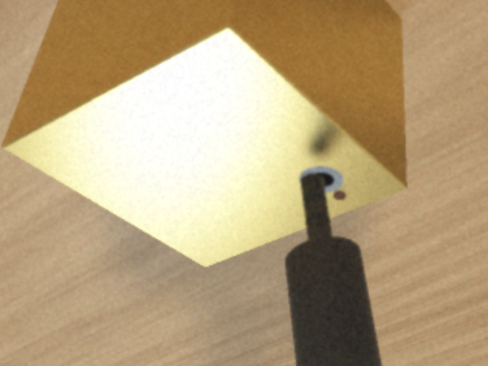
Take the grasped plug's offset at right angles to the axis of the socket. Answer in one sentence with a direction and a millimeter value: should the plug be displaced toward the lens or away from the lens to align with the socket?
It should be displaced 3.9 mm away from the lens.
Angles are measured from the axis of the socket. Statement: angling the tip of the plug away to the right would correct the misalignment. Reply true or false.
true
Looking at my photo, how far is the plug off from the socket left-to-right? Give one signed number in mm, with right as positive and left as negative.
-1.5 mm
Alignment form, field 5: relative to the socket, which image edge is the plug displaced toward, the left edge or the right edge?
Left edge
